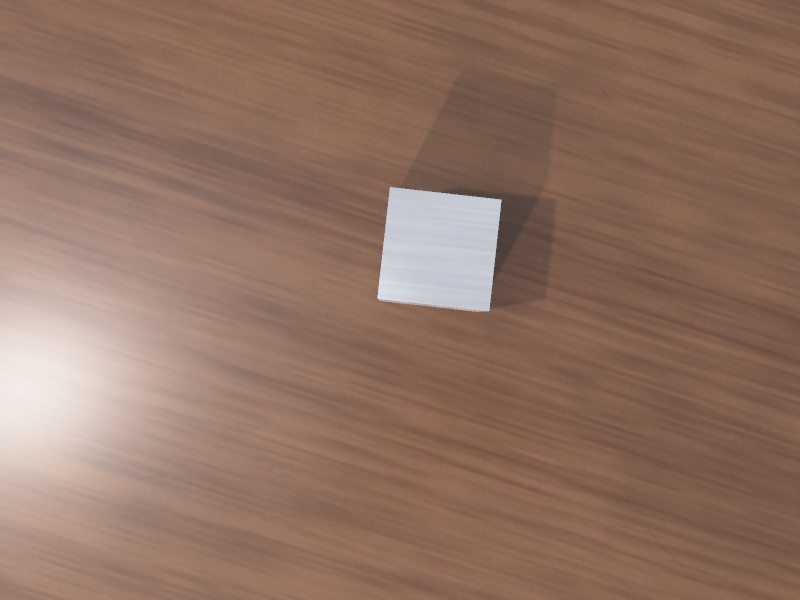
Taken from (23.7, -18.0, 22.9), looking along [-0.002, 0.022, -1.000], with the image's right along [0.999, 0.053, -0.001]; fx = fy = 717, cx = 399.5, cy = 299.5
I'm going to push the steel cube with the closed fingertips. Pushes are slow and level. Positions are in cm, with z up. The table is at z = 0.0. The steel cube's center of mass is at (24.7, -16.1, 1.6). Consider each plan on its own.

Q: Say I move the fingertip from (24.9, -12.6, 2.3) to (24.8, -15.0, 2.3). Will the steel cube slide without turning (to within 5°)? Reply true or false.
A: true

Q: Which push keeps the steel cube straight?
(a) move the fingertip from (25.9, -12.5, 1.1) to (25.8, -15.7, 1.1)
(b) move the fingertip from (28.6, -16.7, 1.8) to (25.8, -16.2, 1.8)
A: (b)

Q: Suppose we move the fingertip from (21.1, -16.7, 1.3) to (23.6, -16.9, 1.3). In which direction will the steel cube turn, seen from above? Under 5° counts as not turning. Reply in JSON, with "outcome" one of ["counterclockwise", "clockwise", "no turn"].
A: {"outcome": "counterclockwise"}

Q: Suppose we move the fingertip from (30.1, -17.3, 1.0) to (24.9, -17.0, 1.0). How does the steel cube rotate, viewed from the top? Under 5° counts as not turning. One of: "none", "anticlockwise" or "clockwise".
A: clockwise

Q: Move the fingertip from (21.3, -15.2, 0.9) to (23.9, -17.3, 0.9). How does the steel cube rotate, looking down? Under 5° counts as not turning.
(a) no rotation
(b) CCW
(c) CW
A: b
